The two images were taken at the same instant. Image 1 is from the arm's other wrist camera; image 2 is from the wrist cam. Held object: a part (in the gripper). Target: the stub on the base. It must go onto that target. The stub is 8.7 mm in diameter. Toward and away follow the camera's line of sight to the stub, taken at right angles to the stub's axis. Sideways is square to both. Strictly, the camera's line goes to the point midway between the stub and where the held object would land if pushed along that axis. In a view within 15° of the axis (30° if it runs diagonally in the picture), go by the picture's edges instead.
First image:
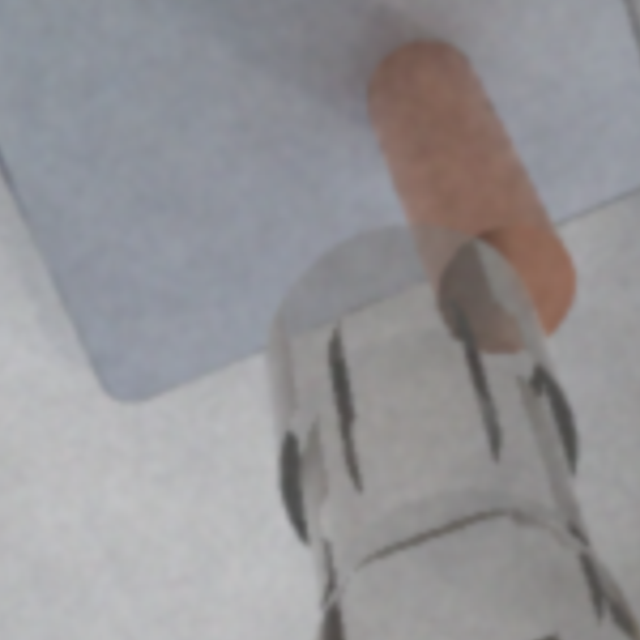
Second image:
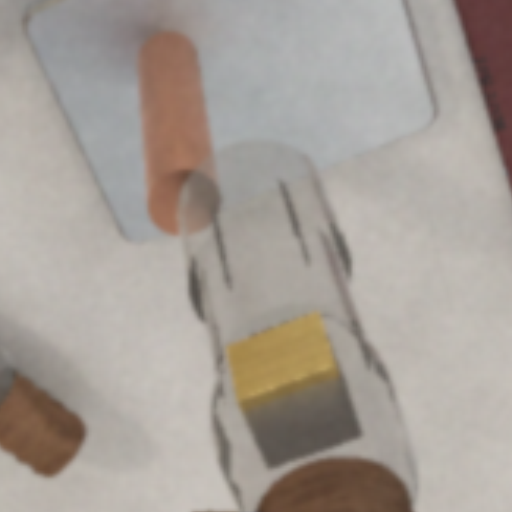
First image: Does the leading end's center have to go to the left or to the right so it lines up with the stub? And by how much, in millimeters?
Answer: right, 7.3 mm

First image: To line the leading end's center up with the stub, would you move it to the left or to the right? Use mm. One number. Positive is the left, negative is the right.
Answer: -7.3

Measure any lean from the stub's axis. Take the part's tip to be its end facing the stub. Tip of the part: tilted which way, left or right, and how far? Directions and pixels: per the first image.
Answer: 2° to the right

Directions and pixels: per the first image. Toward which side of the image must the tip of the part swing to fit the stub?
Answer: Left

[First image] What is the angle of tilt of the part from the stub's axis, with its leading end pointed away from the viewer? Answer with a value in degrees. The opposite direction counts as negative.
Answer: -1
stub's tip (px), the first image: [506, 290]
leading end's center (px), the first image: [400, 350]
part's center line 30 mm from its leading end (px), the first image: [455, 586]
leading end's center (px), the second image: [250, 208]
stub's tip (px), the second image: [184, 203]
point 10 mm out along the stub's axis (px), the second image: [189, 246]
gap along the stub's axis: 5.0 mm
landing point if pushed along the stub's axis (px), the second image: [246, 187]
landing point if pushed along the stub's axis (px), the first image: [391, 320]

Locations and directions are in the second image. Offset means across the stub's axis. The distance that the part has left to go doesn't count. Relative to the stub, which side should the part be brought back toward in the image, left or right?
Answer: Left

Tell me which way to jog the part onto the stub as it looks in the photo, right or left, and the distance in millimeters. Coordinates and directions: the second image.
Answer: Left, 7.4 millimeters
